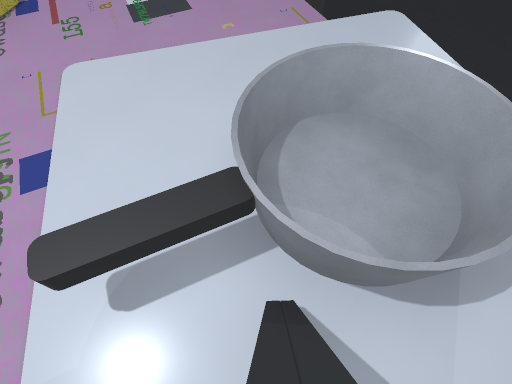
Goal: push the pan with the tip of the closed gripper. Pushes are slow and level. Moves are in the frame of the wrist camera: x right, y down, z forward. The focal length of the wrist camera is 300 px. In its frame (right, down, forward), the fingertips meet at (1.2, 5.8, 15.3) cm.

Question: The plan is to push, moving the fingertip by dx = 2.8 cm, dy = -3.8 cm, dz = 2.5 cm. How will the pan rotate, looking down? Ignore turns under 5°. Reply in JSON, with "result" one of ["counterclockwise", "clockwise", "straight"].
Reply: {"result": "straight"}
